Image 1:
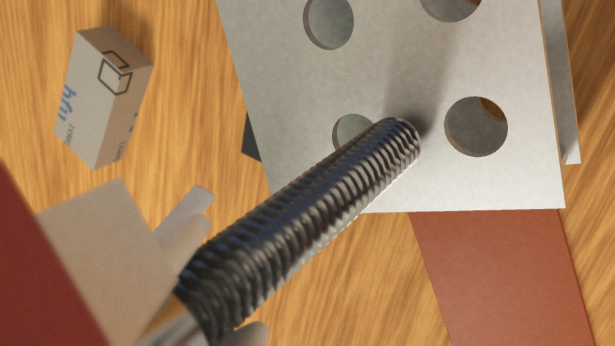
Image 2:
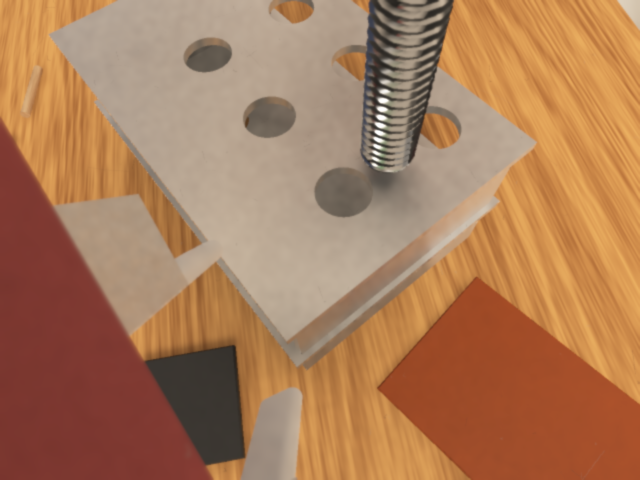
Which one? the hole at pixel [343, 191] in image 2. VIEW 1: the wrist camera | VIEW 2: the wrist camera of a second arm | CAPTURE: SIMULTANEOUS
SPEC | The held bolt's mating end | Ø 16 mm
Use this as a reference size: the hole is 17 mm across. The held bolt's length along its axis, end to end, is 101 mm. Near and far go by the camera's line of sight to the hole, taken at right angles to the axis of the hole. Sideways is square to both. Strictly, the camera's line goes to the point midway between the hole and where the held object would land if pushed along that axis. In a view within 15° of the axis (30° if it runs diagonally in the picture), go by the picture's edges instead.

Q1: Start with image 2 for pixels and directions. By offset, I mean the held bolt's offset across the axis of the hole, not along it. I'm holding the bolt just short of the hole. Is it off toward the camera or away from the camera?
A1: It's off away from the camera.
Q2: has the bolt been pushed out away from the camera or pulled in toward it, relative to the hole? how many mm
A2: pushed out away from the camera, 11.3 mm
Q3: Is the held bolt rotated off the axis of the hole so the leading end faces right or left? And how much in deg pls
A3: Right, 1°
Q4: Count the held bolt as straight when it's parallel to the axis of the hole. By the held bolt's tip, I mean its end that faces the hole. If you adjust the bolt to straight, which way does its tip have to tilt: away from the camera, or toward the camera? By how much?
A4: Toward the camera, 3 degrees
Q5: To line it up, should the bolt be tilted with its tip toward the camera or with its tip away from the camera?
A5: Tilt it 3° with its tip toward the camera.
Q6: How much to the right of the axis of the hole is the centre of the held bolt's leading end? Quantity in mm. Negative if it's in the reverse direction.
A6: +11.2
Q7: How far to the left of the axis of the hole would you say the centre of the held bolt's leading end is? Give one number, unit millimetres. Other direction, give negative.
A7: -11.2
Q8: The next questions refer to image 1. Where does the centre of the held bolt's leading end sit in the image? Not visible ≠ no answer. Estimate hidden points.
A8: [396, 142]
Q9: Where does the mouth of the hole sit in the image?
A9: [356, 140]
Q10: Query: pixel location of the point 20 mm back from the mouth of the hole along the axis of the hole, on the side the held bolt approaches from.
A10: [324, 162]
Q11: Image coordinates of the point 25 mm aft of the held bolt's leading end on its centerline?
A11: [353, 177]
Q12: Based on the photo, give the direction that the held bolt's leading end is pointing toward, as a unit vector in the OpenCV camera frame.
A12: [0.55, -0.39, 0.74]
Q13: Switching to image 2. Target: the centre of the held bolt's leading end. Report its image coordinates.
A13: [387, 150]
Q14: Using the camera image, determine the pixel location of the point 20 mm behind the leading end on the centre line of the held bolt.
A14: [394, 104]
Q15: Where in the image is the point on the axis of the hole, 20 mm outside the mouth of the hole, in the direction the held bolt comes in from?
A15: [344, 148]
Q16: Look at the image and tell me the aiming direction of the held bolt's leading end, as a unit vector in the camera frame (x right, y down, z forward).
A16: [0.05, 0.39, 0.92]
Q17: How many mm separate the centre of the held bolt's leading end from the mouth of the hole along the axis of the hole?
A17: 5.8 mm
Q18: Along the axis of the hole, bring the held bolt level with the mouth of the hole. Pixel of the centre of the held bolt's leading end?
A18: [384, 163]
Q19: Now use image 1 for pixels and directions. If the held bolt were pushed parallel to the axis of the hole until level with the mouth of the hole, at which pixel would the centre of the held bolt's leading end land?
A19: [404, 136]
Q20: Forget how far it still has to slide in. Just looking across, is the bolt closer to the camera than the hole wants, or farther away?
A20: closer
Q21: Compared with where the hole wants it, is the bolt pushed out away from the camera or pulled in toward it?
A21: Pulled in
